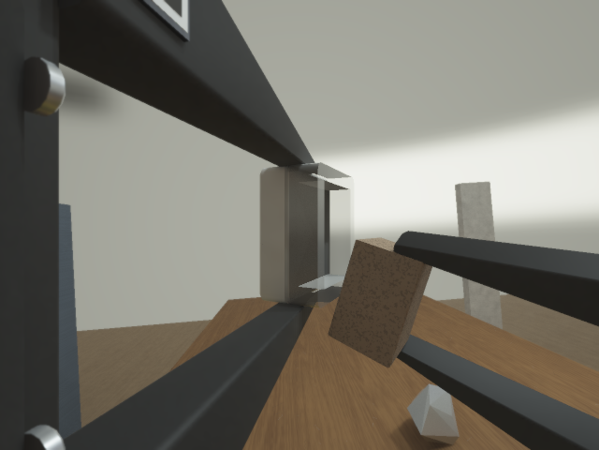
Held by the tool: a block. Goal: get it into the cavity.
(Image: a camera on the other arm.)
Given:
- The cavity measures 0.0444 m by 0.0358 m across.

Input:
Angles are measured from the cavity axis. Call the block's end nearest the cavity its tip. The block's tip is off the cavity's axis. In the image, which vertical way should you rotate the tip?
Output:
Down

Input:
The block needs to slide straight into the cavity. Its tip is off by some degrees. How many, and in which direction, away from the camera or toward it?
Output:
3 degrees, away from the camera.

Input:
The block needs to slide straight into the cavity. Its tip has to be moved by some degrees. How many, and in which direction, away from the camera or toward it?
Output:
3 degrees, toward the camera.

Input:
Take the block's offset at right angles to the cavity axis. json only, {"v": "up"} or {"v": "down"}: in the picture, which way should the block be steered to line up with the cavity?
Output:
{"v": "up"}

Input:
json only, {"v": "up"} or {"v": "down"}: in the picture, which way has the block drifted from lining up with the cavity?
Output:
{"v": "down"}

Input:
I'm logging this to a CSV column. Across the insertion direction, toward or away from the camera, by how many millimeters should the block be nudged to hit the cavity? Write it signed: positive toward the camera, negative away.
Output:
3.7

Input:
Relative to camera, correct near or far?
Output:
Near

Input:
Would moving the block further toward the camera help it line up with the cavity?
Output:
Yes
